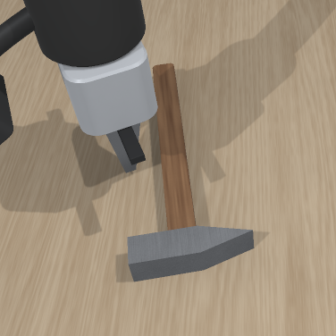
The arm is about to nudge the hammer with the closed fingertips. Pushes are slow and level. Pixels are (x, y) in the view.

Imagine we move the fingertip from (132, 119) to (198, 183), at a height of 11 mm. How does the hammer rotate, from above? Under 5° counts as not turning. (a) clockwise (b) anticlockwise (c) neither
a
